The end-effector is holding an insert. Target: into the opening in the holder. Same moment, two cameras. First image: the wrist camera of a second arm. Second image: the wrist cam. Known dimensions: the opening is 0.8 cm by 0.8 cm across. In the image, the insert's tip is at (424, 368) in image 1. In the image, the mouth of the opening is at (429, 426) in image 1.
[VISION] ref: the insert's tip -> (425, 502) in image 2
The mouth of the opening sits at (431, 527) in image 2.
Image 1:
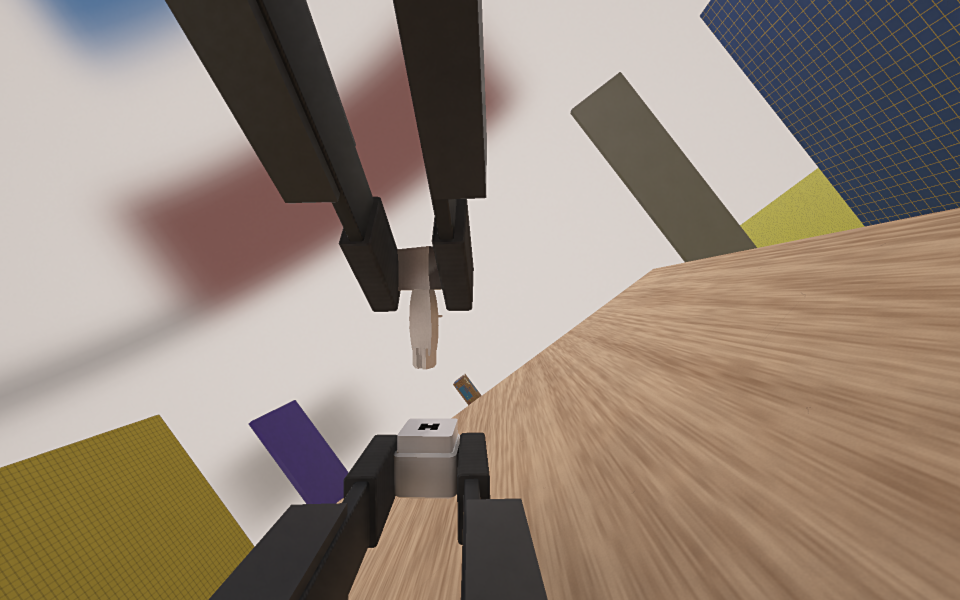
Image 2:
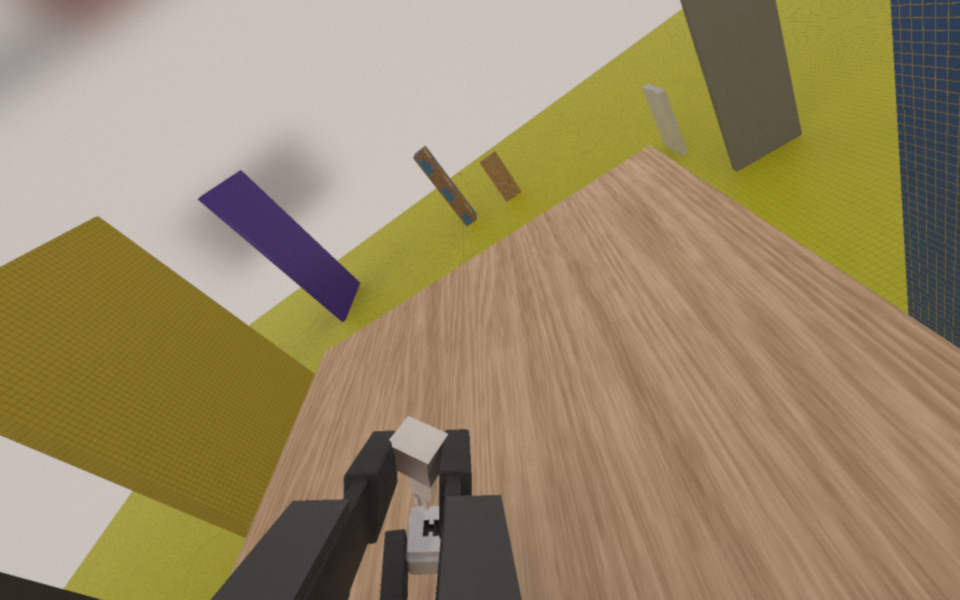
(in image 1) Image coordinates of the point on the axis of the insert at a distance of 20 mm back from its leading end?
(423, 319)

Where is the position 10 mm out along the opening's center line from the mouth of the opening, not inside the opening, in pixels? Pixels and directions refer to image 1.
(428, 402)

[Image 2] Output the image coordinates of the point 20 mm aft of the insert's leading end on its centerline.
(422, 478)

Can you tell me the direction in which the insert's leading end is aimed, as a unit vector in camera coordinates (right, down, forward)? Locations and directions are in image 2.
[-0.02, 0.81, 0.59]

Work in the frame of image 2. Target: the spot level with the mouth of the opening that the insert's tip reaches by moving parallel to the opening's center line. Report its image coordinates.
(428, 526)

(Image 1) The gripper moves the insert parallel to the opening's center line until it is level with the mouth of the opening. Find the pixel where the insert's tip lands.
(425, 426)

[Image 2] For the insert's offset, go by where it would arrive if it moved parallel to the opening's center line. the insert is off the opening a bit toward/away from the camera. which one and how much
away, 0.8 mm

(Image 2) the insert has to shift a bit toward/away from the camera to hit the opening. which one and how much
toward, 0.8 mm

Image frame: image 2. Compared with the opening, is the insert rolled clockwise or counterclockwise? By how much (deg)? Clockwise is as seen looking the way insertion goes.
29° clockwise

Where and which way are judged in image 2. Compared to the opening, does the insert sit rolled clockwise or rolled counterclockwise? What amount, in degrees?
29° clockwise

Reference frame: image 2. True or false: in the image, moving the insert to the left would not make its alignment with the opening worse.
False

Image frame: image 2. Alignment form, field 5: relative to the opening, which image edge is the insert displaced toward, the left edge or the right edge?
Left edge

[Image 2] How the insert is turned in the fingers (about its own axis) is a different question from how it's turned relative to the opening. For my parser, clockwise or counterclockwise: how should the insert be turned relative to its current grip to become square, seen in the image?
counterclockwise

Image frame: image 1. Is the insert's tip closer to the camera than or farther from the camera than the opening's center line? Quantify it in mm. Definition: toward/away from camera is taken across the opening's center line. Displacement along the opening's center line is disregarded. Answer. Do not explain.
0.8 mm farther

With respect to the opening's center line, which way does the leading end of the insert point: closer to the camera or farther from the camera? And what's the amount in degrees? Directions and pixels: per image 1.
0°
